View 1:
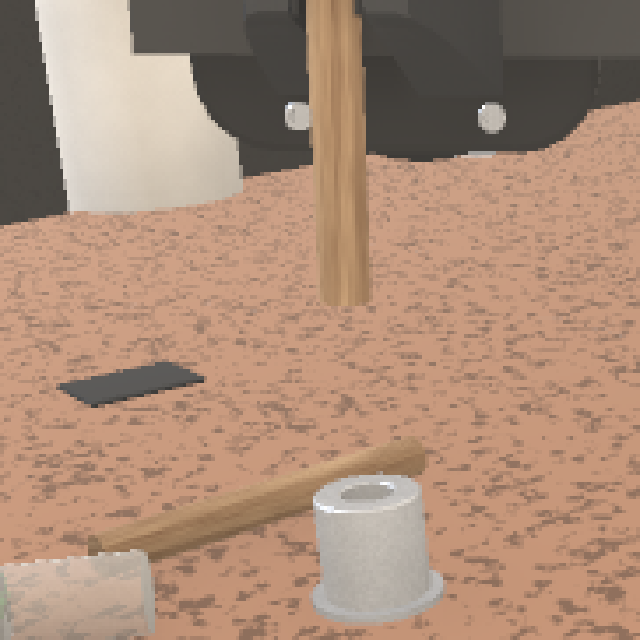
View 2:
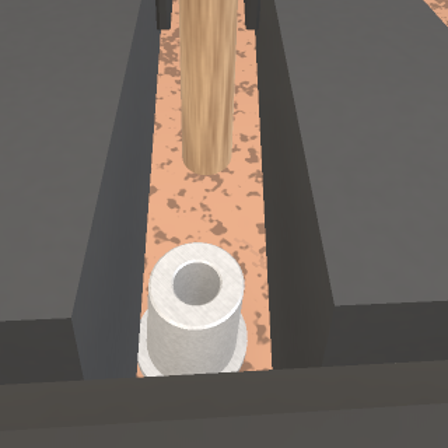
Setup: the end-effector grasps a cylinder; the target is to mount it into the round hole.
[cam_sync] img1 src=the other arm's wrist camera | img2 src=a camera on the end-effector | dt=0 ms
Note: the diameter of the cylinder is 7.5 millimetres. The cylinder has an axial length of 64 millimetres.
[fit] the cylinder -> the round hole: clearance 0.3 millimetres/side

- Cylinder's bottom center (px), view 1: (345, 301)
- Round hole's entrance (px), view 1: (367, 491)
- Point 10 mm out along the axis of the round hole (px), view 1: (360, 428)
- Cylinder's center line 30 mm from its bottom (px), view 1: (336, 86)
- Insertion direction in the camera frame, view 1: [0.05, 0.93, 0.36]
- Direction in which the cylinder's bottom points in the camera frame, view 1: [-0.01, 0.96, 0.29]
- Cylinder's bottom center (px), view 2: (207, 154)
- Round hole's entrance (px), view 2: (197, 282)
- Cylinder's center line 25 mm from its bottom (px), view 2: (208, 28)
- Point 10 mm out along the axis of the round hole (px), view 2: (200, 243)
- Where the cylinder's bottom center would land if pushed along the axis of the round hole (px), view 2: (196, 277)
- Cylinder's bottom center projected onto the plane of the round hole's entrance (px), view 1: (367, 493)
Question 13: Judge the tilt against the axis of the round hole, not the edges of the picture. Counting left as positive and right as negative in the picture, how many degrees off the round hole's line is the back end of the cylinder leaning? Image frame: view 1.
-4°
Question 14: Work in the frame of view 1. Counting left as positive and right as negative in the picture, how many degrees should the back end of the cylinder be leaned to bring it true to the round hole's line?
4°
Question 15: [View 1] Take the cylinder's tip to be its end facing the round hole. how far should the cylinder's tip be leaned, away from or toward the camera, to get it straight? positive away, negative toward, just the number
+4°
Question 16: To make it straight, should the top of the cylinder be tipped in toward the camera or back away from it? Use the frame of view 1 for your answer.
It should be tipped 4 degrees in toward the camera.
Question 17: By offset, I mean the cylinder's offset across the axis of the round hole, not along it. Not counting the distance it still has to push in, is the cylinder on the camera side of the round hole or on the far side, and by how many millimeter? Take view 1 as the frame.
On the camera side, 0.8 mm.
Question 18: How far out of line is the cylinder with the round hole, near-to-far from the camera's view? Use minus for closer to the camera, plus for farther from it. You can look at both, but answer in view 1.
-0.8 mm
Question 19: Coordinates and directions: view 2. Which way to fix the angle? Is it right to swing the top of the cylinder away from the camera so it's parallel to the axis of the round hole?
Yes
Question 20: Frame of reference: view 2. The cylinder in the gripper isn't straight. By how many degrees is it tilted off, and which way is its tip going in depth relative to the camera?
5°, tip away from the camera
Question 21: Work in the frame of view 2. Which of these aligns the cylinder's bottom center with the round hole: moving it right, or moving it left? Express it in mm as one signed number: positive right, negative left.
0.2
